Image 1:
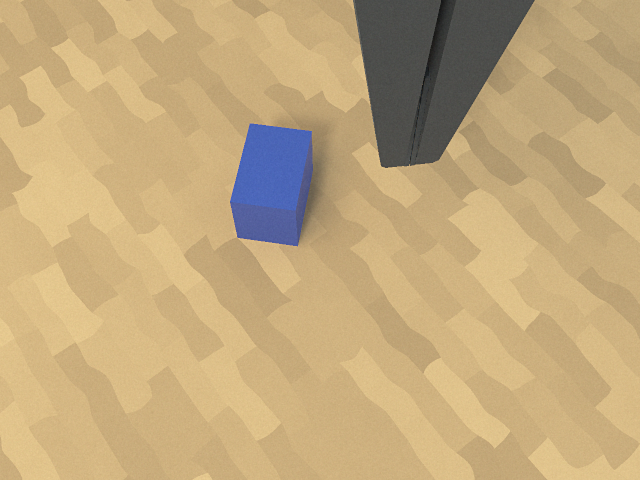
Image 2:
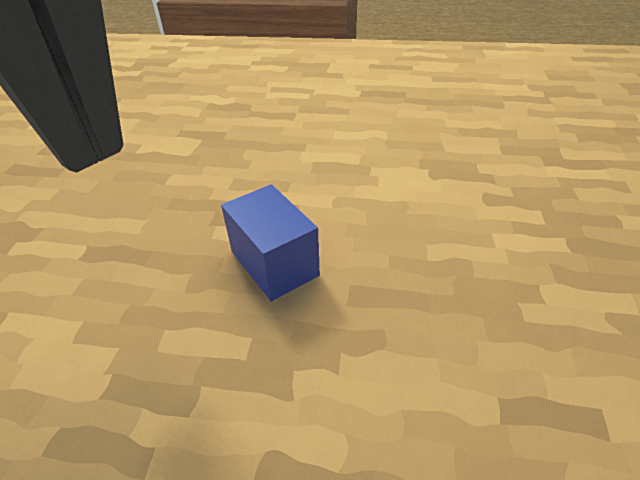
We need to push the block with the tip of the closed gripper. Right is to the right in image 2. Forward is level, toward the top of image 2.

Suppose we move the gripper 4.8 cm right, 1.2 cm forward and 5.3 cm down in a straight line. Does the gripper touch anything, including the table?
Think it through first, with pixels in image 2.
Path of the gripper's tip: (96, 160) to (278, 254)
Height above the table: 6.0 cm to 0.7 cm
After 4.7 cm, a finger hits the block at (237, 224).
Answer: Yes.
